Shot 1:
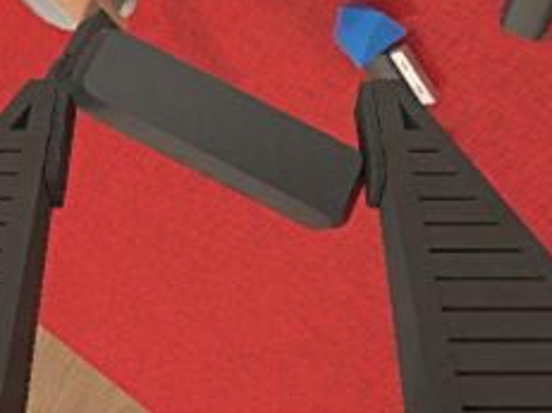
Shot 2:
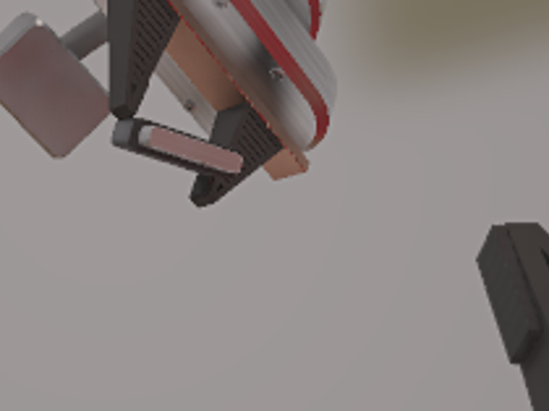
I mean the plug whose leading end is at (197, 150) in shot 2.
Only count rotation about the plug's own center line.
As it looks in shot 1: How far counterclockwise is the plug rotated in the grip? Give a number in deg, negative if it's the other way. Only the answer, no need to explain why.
-26
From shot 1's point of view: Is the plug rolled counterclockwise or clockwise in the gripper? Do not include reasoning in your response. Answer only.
Clockwise
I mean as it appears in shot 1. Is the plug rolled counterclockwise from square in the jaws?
No
